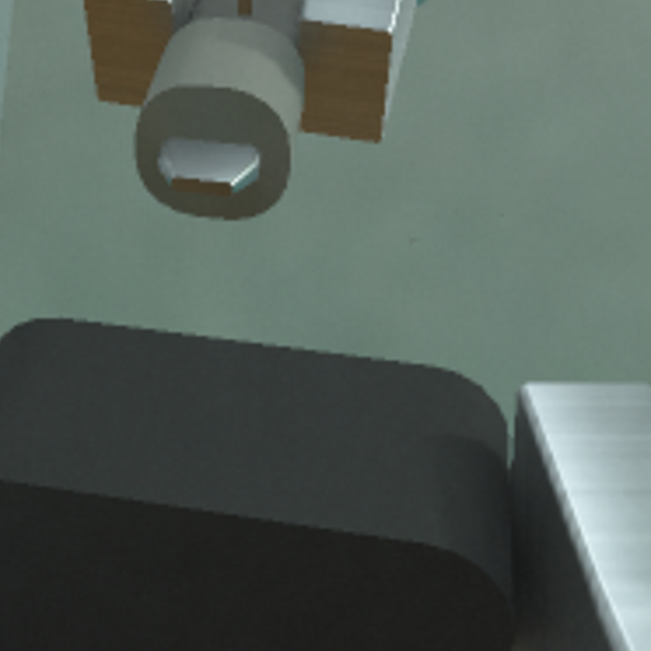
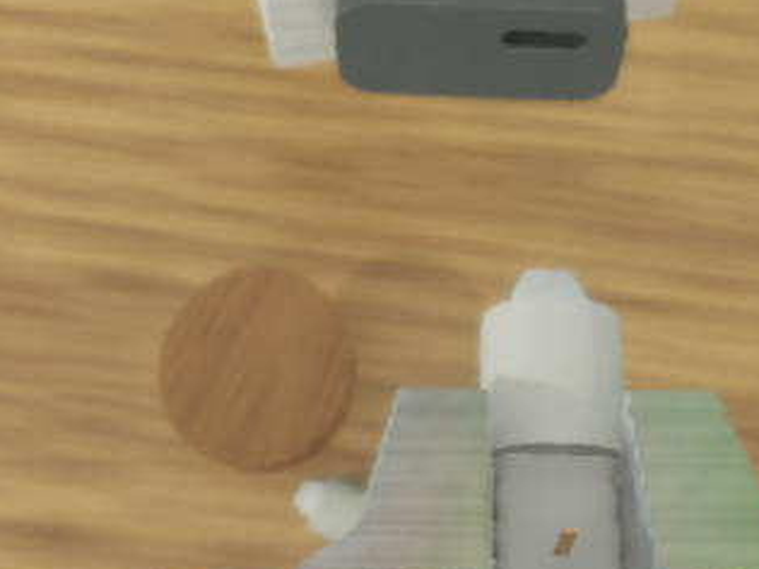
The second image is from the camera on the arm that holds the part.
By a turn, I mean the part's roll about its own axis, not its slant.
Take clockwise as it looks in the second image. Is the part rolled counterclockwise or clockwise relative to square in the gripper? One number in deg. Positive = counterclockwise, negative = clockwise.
-3
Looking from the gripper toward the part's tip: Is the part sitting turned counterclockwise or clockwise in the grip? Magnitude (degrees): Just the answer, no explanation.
3° clockwise
